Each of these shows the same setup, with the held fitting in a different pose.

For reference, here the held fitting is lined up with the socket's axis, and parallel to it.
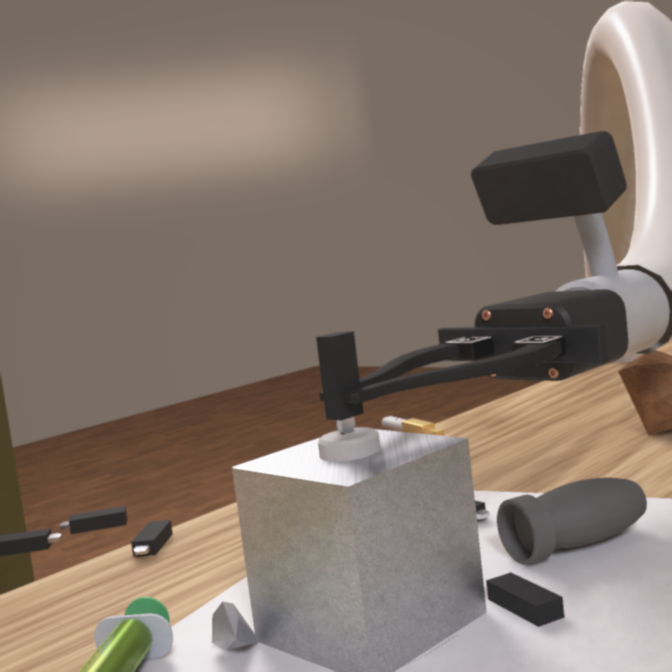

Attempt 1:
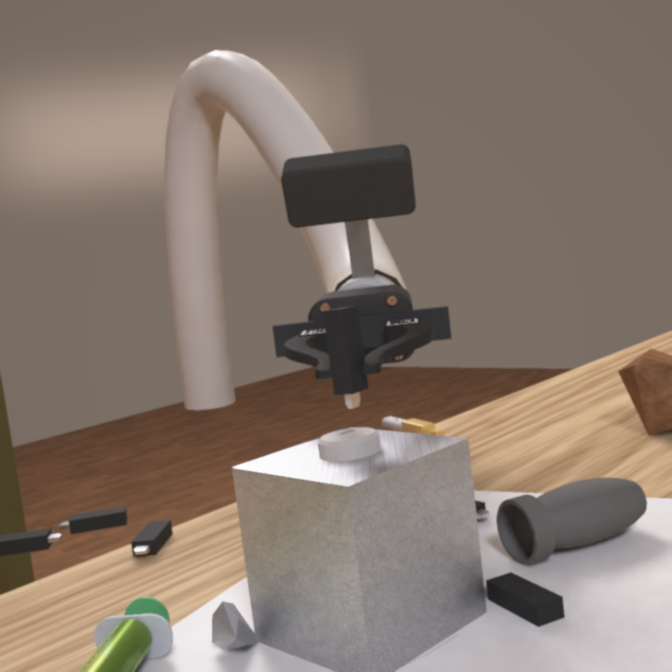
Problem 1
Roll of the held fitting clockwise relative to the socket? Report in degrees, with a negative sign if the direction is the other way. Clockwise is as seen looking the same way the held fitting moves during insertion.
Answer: -16
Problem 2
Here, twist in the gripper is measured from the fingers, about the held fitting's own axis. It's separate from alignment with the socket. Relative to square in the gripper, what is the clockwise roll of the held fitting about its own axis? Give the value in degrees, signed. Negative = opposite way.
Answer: 25
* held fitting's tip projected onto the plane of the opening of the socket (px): (356, 432)
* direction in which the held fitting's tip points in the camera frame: [0.13, 0.99, 0.06]

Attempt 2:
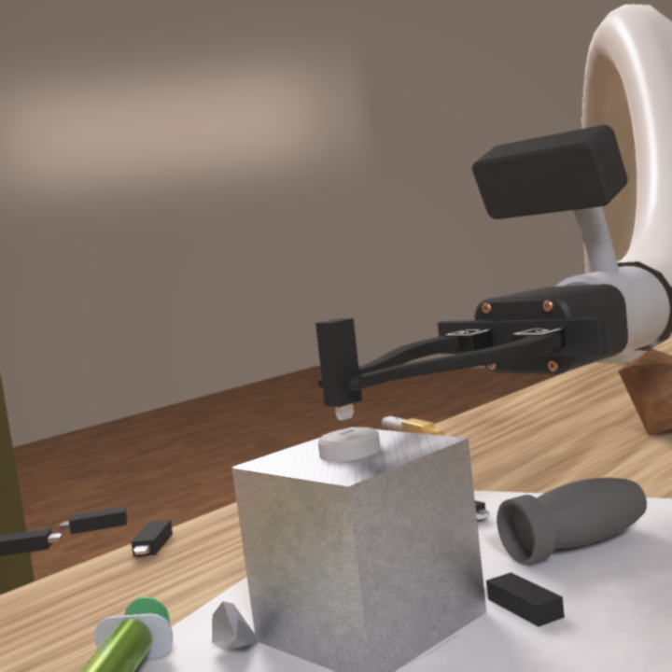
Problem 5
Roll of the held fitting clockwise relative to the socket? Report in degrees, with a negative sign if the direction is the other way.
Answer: 0
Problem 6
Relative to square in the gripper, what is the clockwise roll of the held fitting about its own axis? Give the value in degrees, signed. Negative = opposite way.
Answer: 0
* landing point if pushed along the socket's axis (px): (347, 432)
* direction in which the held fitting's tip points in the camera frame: [0.11, 0.99, 0.11]

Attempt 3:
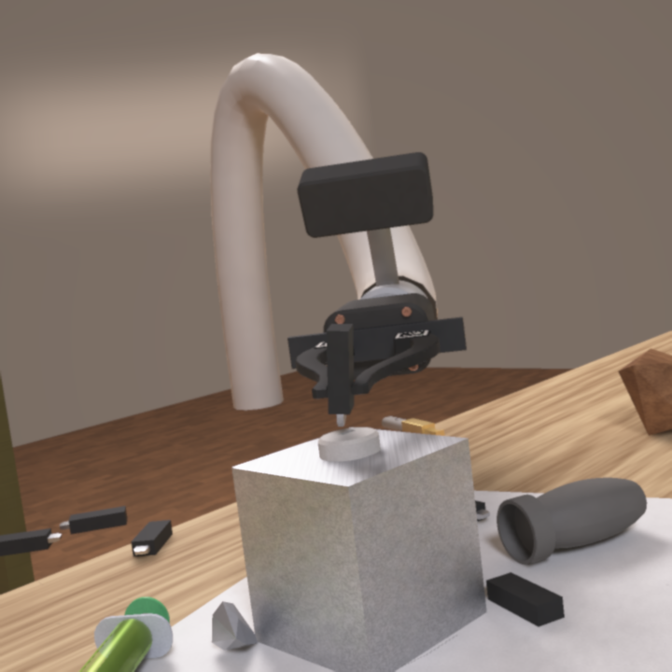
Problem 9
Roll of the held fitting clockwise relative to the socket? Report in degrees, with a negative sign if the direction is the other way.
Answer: -36
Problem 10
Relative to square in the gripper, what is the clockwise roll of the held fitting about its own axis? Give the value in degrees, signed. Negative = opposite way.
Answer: 0
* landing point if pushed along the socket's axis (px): (342, 433)
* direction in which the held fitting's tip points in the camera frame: [0.02, 0.97, 0.23]

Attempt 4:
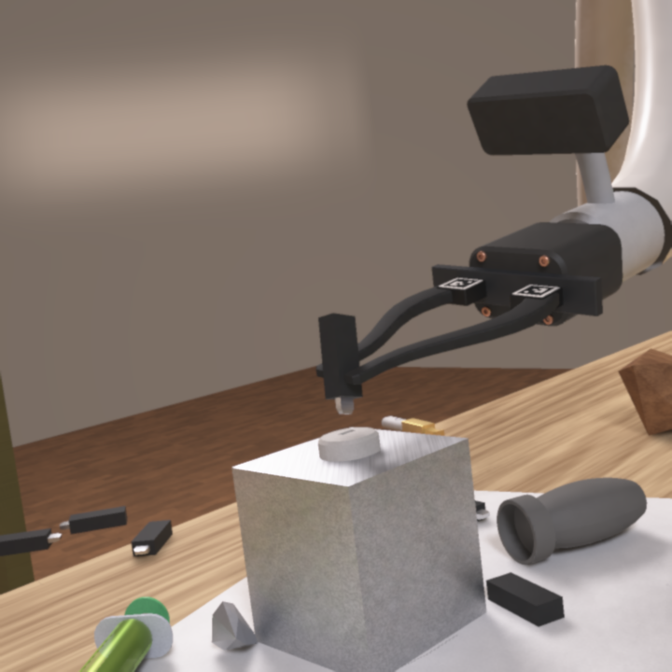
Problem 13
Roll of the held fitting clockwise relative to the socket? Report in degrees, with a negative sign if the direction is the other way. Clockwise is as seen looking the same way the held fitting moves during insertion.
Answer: -3
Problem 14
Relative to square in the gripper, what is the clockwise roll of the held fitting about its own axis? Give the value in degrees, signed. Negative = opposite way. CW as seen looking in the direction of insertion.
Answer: 1
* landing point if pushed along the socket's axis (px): (348, 433)
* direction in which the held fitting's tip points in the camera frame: [0.09, 0.97, -0.20]

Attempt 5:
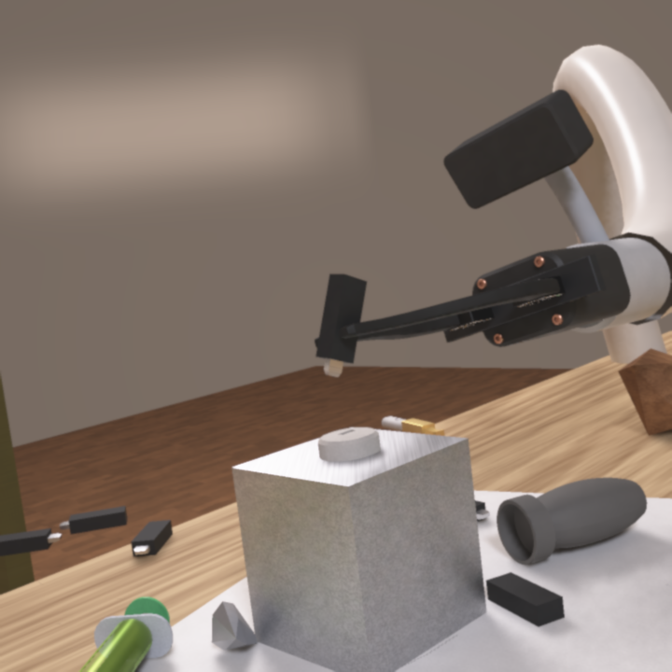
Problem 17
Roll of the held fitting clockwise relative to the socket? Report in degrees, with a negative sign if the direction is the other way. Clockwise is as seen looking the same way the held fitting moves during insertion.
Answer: 0
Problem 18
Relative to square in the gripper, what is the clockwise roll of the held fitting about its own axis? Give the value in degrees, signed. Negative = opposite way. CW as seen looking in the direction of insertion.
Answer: -5
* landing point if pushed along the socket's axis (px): (339, 434)
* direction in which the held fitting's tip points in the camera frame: [-0.17, 0.98, -0.08]
